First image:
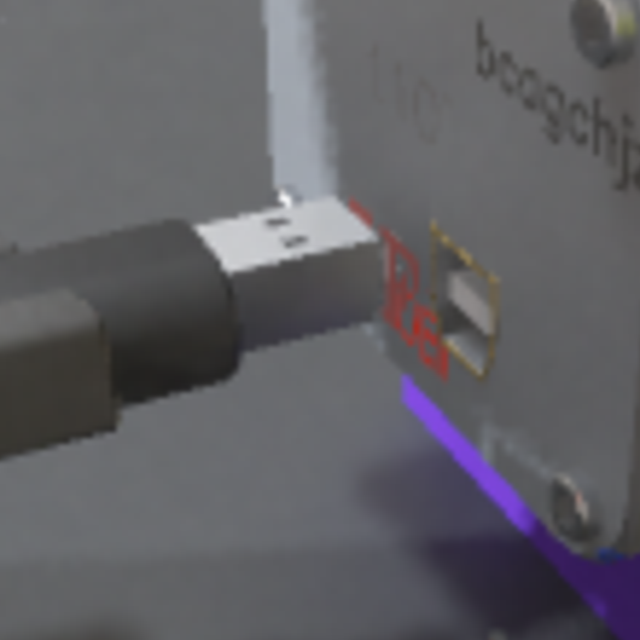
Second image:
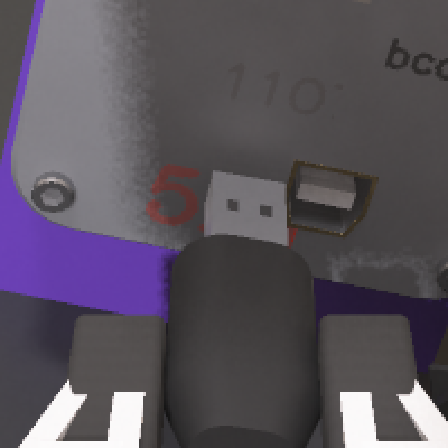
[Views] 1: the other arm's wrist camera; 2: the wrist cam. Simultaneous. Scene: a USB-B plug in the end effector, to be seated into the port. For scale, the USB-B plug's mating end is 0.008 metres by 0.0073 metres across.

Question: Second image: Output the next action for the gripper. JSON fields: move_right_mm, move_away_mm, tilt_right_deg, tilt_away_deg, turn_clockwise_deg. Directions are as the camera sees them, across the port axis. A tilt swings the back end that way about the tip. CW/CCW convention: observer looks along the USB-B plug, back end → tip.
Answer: {"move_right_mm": 9.3, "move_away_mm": 2.7, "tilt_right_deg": 0, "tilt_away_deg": 0, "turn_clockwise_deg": 2}
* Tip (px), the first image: (360, 260)
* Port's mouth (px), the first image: (462, 307)
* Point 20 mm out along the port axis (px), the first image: (192, 375)
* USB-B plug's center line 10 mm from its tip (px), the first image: (233, 290)
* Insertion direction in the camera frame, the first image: [0.92, -0.24, 0.32]
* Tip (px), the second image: (242, 202)
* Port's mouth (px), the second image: (326, 200)
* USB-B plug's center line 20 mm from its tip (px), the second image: (242, 330)
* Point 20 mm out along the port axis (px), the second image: (337, 324)
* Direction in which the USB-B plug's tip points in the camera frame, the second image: [0.00, -0.39, 0.92]
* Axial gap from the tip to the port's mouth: 3.3 mm
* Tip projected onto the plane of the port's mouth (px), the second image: (242, 184)
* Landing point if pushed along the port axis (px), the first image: (400, 251)
